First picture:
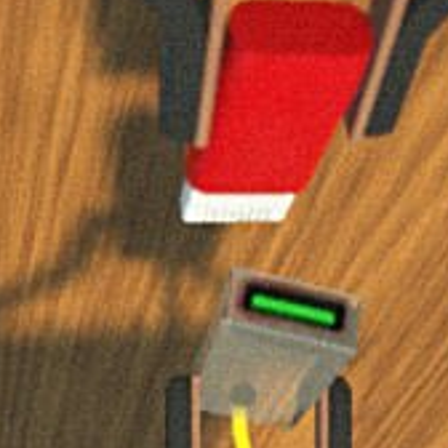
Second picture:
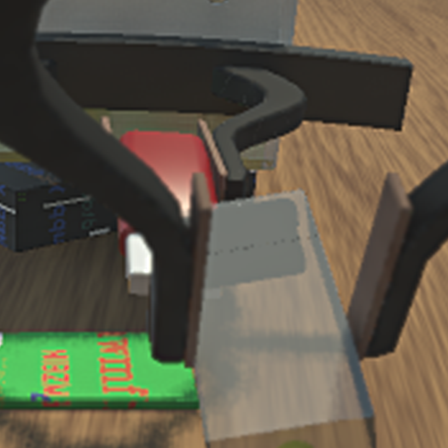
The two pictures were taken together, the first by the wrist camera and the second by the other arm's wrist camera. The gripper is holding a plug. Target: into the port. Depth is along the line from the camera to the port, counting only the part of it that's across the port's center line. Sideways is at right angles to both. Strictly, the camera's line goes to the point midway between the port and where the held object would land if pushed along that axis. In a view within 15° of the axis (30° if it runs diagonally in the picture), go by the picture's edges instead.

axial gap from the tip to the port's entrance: 2.8 mm
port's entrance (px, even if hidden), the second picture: [240, 223]
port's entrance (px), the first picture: [294, 307]
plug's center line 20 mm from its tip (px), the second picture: [168, 215]
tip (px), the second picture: [175, 286]
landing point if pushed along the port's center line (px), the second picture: [177, 297]
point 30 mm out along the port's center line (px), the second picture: [214, 121]
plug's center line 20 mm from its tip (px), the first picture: [260, 134]
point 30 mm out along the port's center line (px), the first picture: [347, 215]

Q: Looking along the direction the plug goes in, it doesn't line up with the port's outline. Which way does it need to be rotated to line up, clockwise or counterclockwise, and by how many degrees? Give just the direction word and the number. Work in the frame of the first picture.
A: clockwise 16

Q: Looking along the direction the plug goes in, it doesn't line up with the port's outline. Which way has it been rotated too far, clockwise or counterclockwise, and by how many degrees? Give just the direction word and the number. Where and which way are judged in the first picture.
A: counterclockwise 16
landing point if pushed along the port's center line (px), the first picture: [229, 216]

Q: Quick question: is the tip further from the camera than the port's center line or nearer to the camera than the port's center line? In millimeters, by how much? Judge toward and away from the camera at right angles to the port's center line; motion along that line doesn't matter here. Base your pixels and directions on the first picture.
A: 8.6 mm further

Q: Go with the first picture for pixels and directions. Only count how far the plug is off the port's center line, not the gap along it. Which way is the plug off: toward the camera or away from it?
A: Away from the camera, 8.6 mm.

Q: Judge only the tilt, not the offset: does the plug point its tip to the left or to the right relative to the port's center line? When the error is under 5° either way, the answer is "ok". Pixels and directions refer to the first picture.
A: ok

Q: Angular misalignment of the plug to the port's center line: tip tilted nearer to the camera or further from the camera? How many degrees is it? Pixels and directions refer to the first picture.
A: 2° nearer

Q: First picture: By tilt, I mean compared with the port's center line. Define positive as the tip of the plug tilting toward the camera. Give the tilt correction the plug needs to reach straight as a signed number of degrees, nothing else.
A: -2
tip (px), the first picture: [232, 207]
